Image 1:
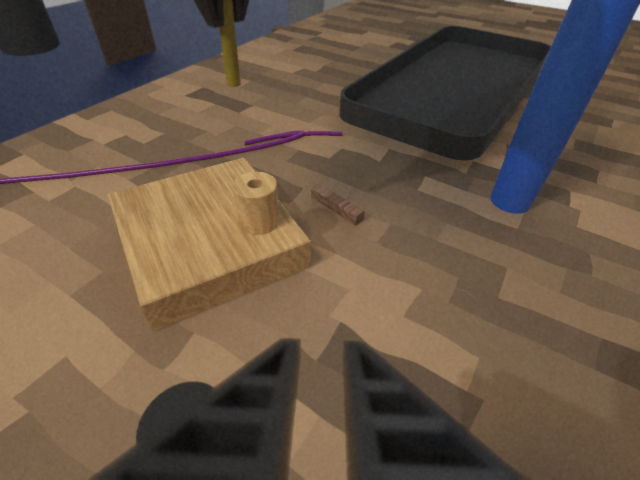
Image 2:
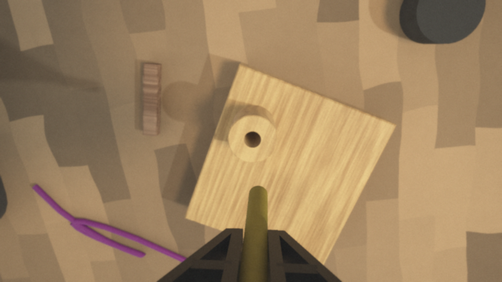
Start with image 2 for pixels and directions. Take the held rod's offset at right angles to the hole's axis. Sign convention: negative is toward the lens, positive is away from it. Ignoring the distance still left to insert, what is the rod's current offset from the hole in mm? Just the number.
2
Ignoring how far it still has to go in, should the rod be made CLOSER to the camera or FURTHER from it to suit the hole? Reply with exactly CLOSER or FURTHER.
CLOSER
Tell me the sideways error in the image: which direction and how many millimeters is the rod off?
Right, 3 mm
